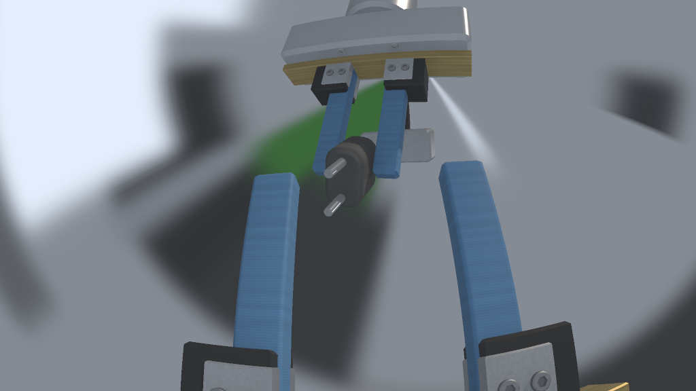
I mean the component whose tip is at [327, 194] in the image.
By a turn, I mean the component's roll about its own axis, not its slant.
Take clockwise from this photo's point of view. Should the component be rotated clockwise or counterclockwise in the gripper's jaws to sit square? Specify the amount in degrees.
8° counterclockwise
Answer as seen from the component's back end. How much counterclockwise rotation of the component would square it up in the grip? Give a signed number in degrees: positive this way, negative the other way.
-8
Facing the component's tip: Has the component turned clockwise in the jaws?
Yes
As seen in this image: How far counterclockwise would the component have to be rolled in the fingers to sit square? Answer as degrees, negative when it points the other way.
8
